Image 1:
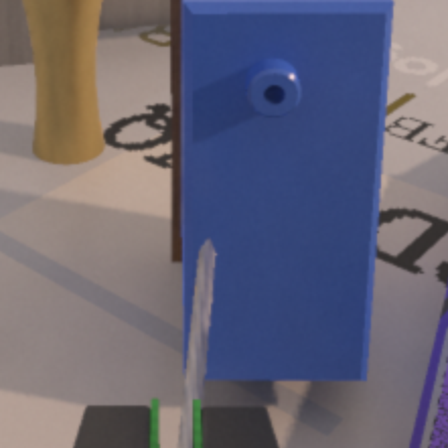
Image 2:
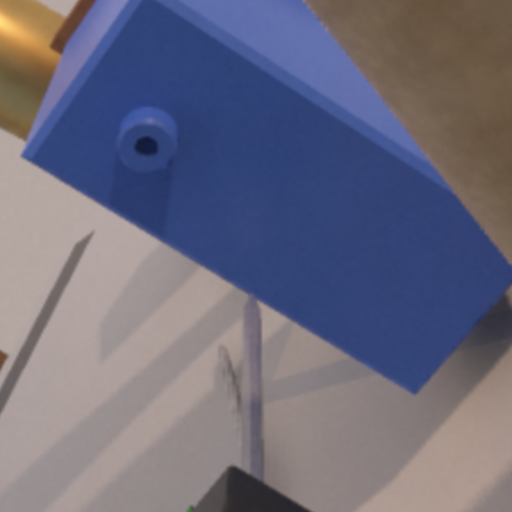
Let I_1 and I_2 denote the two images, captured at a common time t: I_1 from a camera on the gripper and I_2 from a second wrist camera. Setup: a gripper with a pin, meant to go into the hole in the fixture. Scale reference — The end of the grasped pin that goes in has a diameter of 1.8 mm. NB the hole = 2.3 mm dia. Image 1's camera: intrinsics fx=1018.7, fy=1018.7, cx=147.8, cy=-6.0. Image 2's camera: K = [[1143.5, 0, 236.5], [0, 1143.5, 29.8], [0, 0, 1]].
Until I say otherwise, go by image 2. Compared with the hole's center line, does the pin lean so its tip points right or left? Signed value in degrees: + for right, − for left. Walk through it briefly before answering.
Tip at [251, 294]
20 mm back along its center line: [252, 444]
If it were straight, that would be at [255, 425]
The difference has a component of 1.8 px left
At about 12.1 px/mm, that's 1.8 / 12.1 = 0.1 mm
Its back end leans asin(0.1 / 20) = 0° that way
=> 0
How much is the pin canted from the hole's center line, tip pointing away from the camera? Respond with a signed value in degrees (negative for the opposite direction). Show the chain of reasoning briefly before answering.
If it were straight, the pin would be seen about 32° from end-on
It's seen about 37° from end-on
Its back end leans 37 - 32 = 5° farther from the camera, so its tip points closer to the camera
=> -5
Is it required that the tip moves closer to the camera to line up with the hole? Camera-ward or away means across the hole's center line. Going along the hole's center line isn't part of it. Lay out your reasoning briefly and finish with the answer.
Image 2: tip at [251, 294], hole at [146, 147]
Image 1: tip at [208, 238], hole at [274, 94]
Let g be the gap along the axis, d the offset away from image 2's camera, and s the offset to the right in image 2
s ≈ 10.9 mm
In image 2 it looks 12.6 mm out along the axis: 0.42 g + 0.9 d - 0.11 s = 12.6
In image 1 it looks -10.6 mm across the axis (right is positive): -0.95 d + 0.32 s = -10.6
Solving: g = 1.1 mm, d = 14.8 mm
=> yes
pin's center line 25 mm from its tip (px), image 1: [192, 407]
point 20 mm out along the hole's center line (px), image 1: [295, 191]
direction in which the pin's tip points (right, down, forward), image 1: [0.11, -0.37, 0.92]
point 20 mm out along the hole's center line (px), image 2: [128, 252]
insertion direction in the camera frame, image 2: [-0.01, -0.32, 0.95]
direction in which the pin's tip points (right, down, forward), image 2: [0.01, -0.41, 0.91]
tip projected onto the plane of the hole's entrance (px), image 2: [251, 288]
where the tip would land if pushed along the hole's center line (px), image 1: [208, 233]
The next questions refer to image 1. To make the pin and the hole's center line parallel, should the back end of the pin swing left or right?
right
